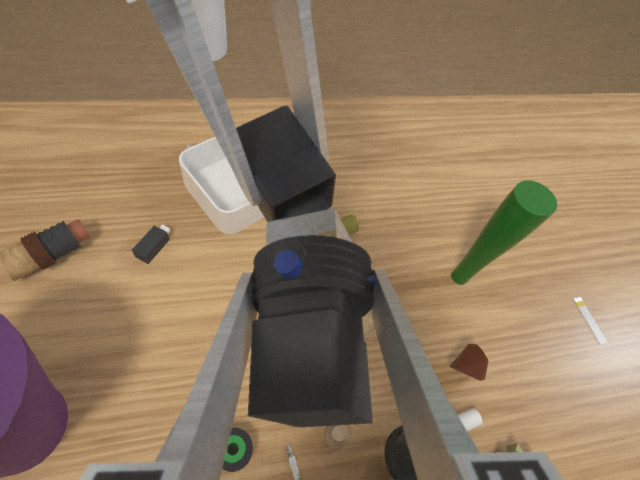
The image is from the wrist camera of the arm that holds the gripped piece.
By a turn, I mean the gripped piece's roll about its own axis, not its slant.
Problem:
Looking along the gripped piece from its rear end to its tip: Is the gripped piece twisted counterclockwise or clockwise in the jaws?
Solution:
counterclockwise
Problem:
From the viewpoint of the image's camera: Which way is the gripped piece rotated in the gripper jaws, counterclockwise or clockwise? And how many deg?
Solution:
counterclockwise, 19 degrees
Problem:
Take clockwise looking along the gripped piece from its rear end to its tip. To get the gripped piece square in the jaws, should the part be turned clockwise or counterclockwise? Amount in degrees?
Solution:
clockwise, 19 degrees
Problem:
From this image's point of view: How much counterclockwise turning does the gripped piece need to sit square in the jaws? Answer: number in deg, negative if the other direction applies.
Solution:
-19
